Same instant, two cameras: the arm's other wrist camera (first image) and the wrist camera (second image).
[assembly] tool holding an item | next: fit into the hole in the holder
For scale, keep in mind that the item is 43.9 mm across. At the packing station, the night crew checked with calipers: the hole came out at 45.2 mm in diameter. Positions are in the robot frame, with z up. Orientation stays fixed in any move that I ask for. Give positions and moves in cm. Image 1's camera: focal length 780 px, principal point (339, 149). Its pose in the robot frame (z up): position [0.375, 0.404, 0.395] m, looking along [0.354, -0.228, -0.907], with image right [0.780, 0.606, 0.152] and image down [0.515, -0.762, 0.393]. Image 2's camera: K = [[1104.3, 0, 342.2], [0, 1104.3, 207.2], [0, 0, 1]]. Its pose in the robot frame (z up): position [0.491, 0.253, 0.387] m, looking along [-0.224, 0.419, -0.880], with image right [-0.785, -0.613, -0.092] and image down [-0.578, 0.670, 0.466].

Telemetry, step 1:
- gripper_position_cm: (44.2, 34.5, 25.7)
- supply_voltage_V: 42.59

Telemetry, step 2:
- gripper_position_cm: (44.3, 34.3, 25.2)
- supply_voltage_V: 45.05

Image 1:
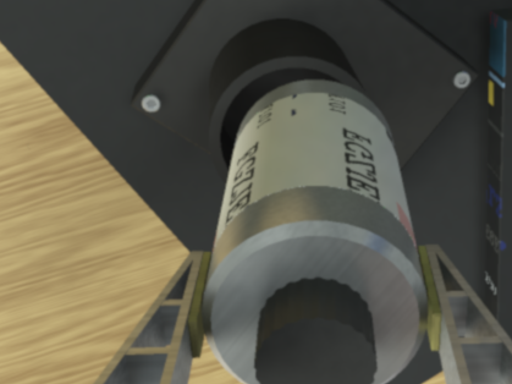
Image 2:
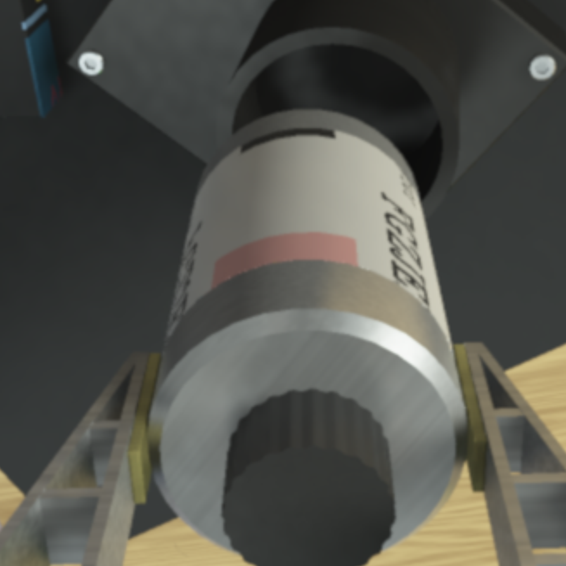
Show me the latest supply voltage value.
45.05 V
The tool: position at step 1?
(44.2, 34.5, 25.7)
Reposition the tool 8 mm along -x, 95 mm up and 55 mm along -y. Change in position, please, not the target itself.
(-0.8, -5.5, 9.5)
